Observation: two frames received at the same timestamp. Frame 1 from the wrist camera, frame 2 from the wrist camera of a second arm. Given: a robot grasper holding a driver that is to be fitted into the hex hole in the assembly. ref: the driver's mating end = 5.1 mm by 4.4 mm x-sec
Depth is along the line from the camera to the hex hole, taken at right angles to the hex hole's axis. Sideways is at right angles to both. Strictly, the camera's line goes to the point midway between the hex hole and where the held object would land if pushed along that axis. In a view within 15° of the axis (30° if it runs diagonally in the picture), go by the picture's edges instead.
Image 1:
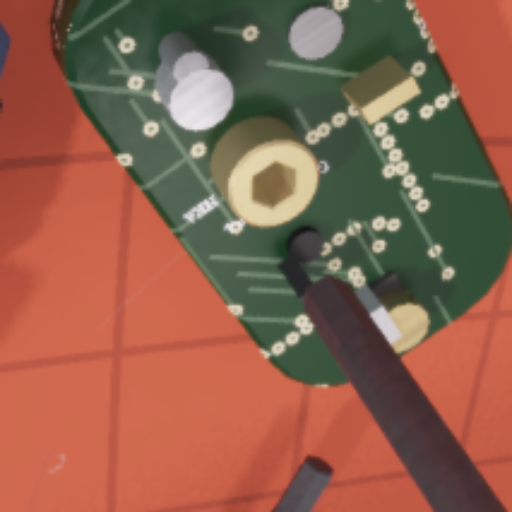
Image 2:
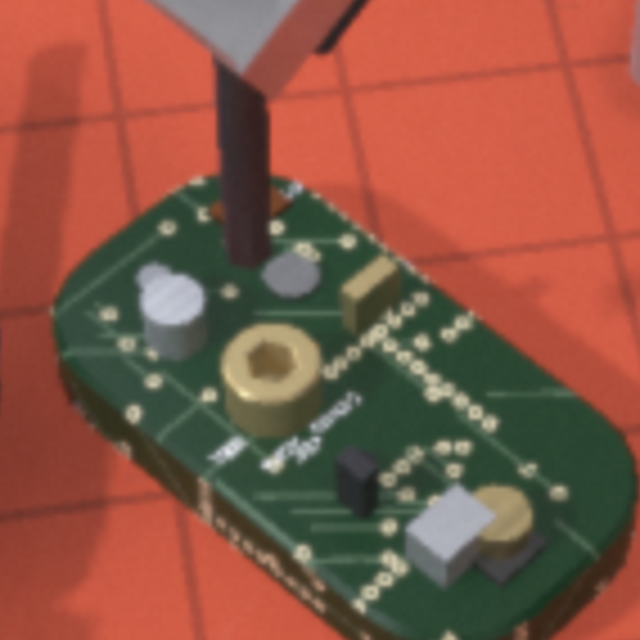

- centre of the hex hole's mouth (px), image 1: (275, 185)
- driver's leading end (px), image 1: (324, 294)
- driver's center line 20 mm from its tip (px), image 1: (405, 415)
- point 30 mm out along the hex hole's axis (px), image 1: (378, 324)
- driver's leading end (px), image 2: (248, 252)
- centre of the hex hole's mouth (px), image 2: (272, 360)
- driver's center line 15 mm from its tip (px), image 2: (244, 162)
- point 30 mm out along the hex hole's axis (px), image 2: (263, 185)
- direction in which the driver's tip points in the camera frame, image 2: [-0.09, 0.52, 0.85]
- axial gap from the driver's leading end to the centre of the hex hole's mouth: 21.4 mm
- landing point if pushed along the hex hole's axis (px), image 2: (255, 374)
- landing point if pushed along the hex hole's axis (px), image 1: (256, 198)

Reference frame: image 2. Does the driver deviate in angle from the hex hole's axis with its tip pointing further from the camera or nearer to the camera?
further

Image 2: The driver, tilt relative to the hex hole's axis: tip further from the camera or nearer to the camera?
further

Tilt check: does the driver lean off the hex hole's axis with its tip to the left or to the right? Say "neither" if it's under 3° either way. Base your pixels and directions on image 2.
neither

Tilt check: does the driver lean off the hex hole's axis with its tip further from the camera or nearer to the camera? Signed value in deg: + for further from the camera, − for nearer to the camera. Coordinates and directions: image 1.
-2.1
